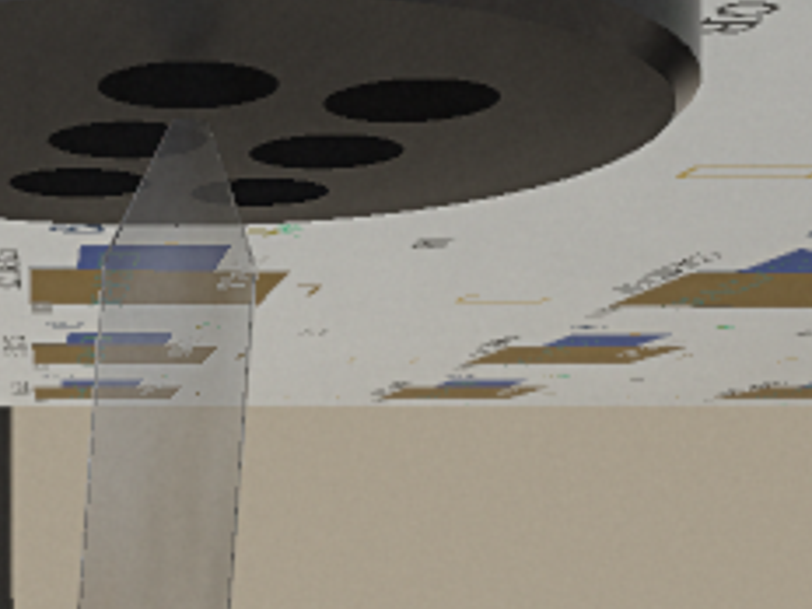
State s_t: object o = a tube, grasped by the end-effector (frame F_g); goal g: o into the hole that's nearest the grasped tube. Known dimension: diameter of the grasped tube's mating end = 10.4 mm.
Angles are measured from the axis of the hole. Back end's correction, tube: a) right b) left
a
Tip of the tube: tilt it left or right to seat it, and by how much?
Left by 5°
